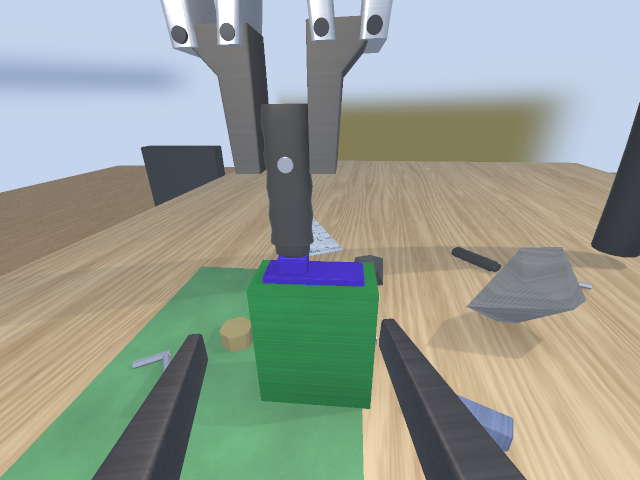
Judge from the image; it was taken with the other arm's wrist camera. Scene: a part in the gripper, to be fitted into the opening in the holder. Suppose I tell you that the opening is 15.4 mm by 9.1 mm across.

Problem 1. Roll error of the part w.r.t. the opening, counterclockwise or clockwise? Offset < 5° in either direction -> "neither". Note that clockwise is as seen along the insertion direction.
neither
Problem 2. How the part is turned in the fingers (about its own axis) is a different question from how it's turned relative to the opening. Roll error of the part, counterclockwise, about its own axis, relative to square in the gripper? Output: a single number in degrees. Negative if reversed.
0
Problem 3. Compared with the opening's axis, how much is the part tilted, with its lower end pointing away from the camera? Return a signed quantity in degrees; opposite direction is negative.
0
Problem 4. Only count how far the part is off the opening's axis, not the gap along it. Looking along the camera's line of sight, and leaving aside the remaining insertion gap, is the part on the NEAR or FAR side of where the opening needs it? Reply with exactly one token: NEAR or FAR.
NEAR
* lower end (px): (293, 252)
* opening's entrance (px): (293, 254)
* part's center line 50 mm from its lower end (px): (286, 129)
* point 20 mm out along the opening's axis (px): (291, 223)
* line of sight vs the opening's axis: 63°
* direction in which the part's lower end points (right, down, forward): [0.02, 0.91, 0.41]
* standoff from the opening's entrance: 26 mm
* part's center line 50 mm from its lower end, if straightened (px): (286, 129)
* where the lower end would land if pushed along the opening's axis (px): (295, 301)
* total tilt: 0°
